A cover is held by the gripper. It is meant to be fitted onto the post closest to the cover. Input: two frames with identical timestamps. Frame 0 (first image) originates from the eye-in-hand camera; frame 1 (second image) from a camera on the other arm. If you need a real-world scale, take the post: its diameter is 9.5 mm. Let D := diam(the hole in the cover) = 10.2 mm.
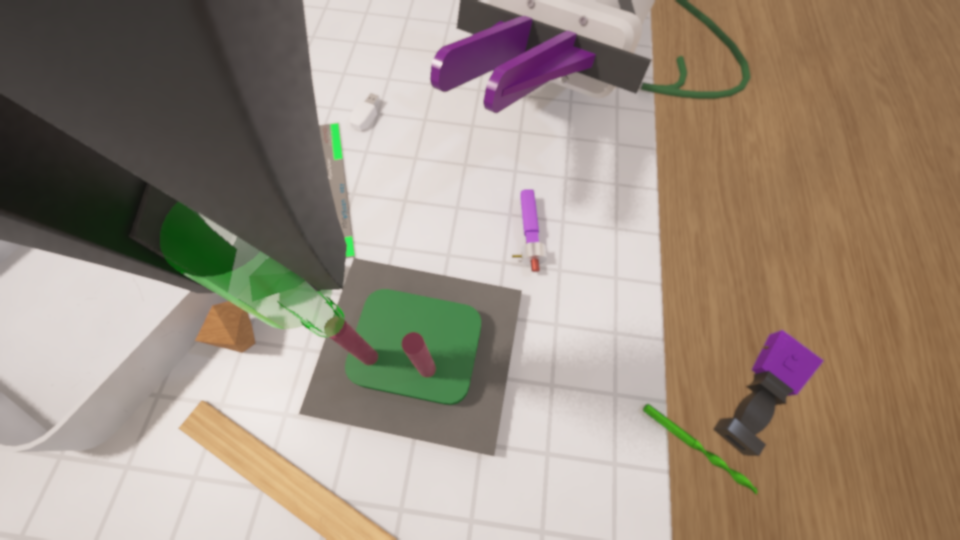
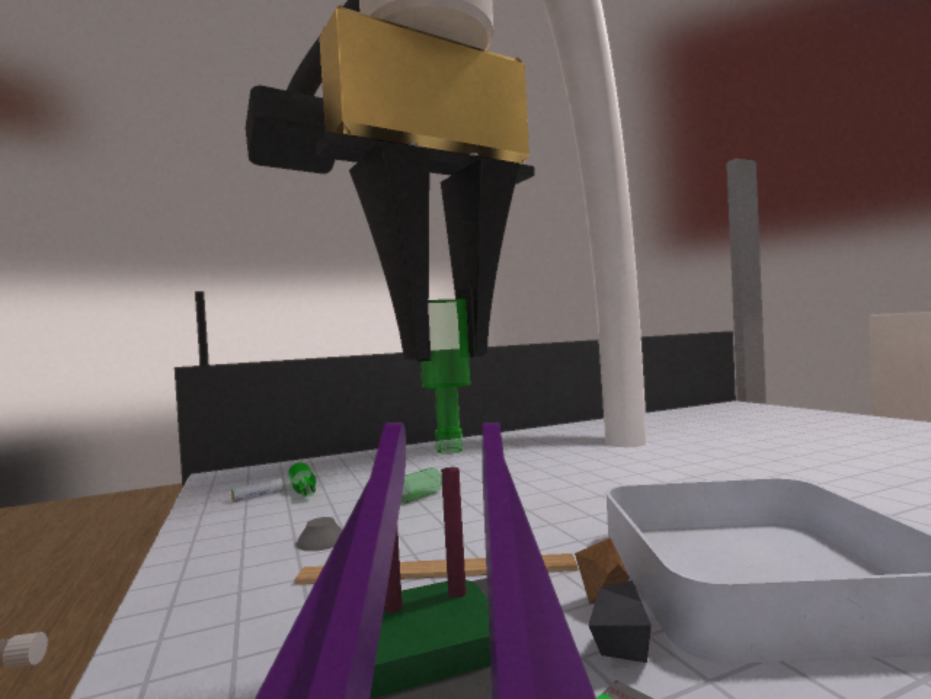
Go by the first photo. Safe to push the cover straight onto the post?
Yes. It's lined up and straight, so slide it straight on.
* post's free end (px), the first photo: (335, 327)
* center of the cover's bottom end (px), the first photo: (327, 320)
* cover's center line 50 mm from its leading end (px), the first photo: (271, 272)
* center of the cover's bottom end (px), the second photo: (449, 450)
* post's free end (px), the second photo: (450, 469)
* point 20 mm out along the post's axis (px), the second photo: (447, 430)
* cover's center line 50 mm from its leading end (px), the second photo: (444, 354)
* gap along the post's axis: 0.97 cm
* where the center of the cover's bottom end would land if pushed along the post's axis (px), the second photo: (450, 469)
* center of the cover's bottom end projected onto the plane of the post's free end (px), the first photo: (334, 327)
